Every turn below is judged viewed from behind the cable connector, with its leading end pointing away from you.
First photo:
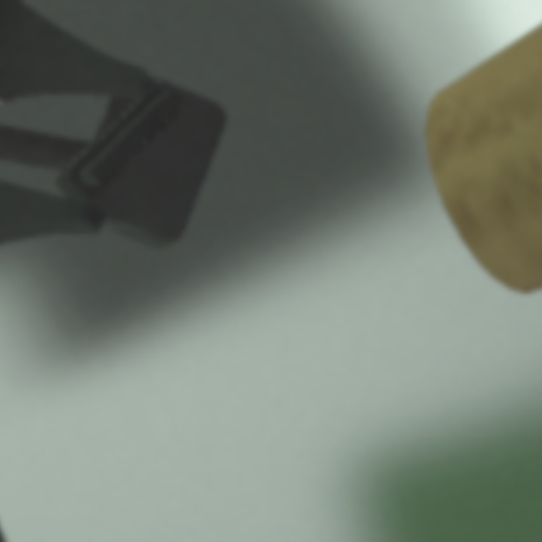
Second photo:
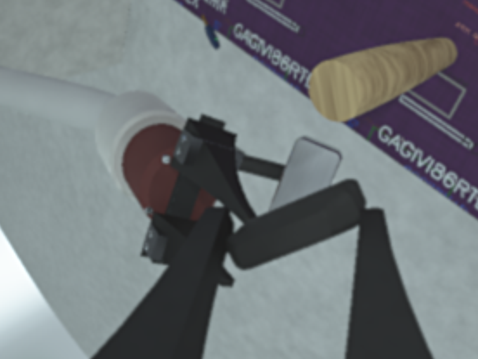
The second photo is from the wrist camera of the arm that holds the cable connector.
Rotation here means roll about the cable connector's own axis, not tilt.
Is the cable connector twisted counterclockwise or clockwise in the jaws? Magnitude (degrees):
22° counterclockwise
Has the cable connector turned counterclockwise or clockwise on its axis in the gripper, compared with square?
Counterclockwise
